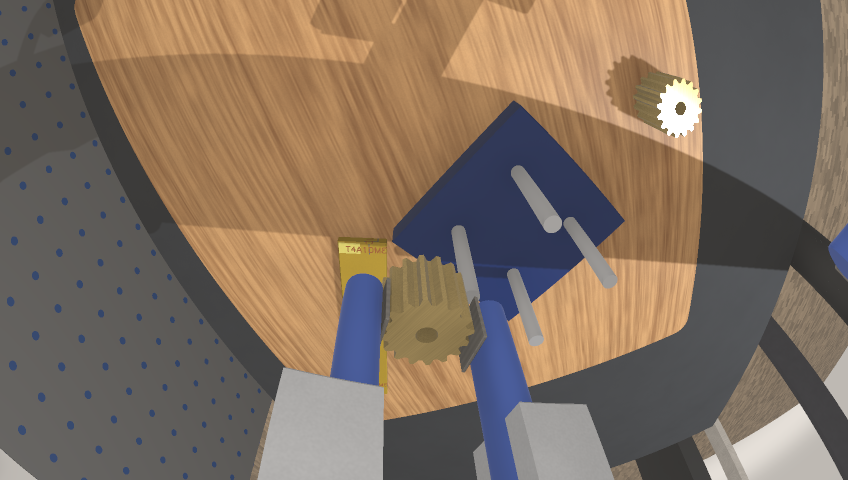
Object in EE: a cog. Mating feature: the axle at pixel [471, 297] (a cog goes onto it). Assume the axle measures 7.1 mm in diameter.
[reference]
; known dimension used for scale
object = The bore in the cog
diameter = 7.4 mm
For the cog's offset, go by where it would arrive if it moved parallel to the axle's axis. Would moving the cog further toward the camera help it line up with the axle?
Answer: No

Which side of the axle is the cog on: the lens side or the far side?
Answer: the lens side

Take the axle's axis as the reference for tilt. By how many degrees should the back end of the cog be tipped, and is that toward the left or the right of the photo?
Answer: 2°, toward the left.

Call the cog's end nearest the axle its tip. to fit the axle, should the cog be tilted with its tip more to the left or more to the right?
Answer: right

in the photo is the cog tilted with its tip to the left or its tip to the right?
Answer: left

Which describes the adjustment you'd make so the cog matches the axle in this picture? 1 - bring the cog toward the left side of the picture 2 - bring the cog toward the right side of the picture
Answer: 2

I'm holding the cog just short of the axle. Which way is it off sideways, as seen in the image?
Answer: Left.
